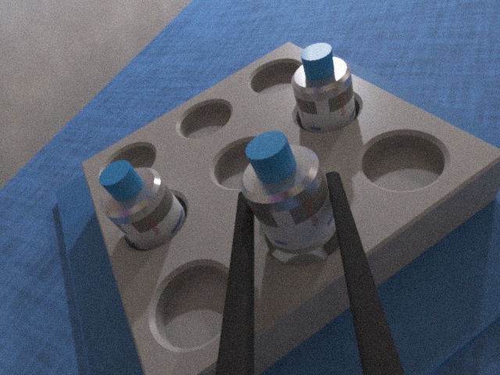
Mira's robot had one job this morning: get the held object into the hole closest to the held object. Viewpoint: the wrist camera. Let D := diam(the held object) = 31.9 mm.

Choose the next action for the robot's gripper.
Swing the held object's tail end 4° to the right and 6° toward the viewer, pivoting on its bottom. Then slide it straight in.
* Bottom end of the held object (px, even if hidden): (303, 226)
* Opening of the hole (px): (302, 226)
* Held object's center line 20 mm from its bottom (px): (289, 196)
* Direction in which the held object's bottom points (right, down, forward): [0.37, 0.69, 0.63]
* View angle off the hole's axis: 36°
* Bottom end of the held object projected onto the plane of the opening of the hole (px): (303, 228)
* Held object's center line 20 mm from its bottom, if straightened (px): (293, 198)
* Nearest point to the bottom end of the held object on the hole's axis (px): (301, 223)
